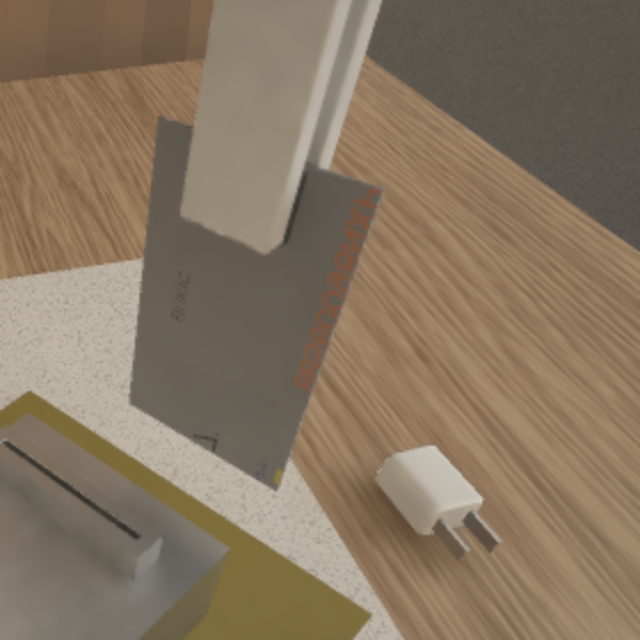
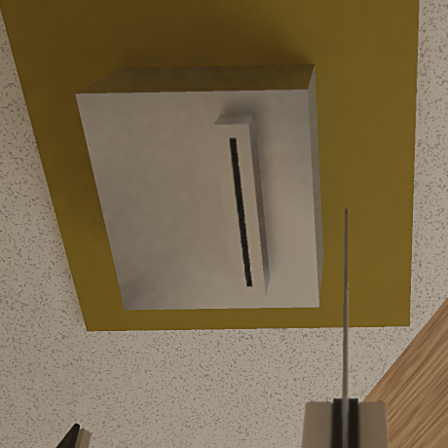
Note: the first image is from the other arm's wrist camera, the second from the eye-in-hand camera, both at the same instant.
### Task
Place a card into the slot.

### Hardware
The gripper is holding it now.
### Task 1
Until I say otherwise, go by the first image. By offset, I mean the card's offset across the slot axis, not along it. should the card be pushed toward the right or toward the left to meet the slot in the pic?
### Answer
toward the left
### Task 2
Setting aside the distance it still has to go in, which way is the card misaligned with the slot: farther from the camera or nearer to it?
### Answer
Farther
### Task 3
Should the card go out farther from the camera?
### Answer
No
